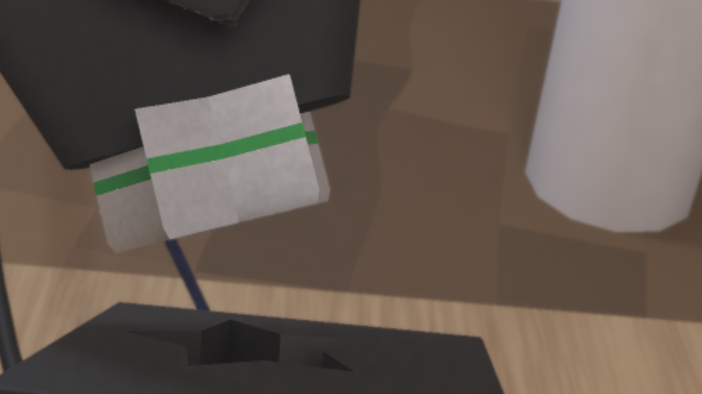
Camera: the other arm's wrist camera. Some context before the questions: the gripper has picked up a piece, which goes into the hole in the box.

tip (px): (228, 225)
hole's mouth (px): (251, 344)
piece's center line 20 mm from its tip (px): (185, 49)
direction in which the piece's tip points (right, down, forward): [0.24, 0.96, -0.12]
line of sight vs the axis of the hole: 79 degrees
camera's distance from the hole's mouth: 12.1 cm
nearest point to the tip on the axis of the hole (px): (258, 227)
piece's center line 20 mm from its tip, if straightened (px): (240, 42)
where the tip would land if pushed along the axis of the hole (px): (221, 341)
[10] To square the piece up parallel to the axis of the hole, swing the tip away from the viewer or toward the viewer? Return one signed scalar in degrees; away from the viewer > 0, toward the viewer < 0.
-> 6
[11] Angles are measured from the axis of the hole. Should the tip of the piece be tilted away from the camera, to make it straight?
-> Yes
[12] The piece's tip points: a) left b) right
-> b
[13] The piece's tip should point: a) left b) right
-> a
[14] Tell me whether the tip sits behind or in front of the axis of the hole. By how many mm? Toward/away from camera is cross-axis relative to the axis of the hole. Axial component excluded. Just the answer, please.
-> behind, 0.3 mm
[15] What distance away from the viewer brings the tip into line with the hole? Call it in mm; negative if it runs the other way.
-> -0.3
